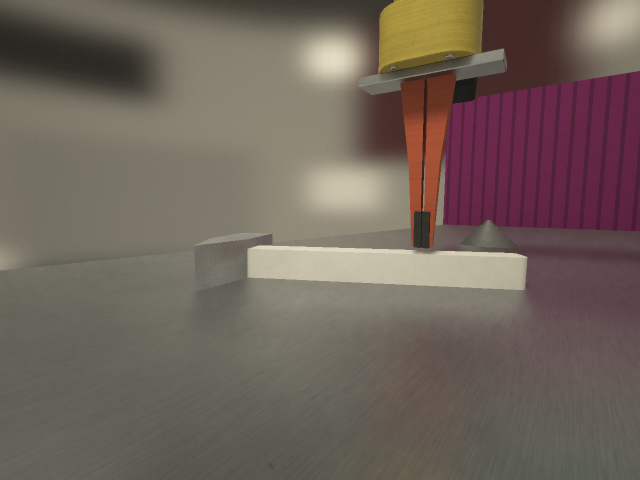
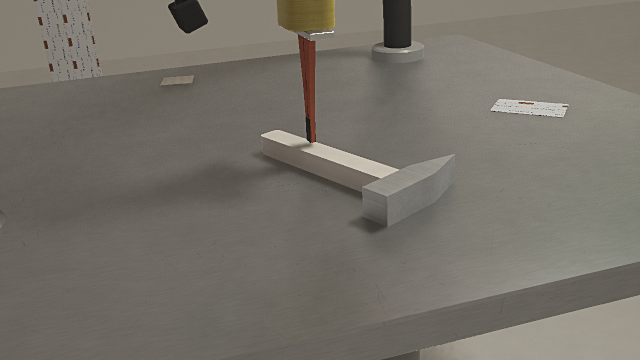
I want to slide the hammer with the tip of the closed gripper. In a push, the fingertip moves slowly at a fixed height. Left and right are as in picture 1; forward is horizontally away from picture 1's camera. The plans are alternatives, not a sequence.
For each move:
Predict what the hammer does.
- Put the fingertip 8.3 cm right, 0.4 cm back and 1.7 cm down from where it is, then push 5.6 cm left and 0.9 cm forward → It slides along with almost no turn.
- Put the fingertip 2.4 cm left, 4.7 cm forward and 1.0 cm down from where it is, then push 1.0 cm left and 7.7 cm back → It slides, and turns clockwise by about 30° (seen from above).
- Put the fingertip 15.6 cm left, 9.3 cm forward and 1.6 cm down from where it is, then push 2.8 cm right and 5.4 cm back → It slides, and turns clockwise by about 20° (seen from above).
